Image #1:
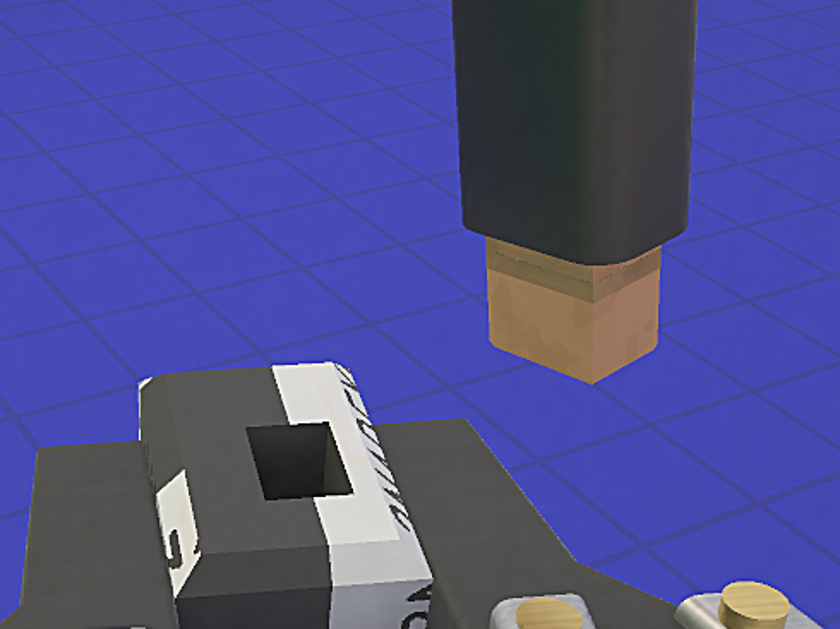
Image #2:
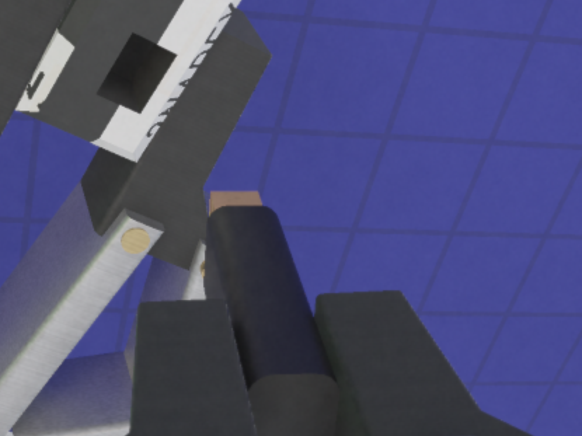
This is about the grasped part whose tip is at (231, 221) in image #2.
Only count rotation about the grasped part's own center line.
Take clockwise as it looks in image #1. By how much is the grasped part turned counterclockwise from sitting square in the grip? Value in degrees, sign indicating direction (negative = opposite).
-2

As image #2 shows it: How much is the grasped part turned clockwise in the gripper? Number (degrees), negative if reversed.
2

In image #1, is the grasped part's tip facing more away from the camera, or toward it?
away
